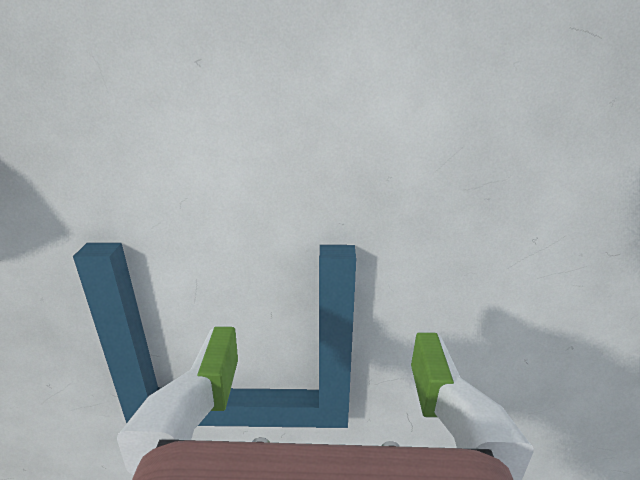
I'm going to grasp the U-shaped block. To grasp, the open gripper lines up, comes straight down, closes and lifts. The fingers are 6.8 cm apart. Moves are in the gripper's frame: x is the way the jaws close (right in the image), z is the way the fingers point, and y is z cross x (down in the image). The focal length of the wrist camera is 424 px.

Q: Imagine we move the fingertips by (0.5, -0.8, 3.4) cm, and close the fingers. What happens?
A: The fingers miss it, and close on air.
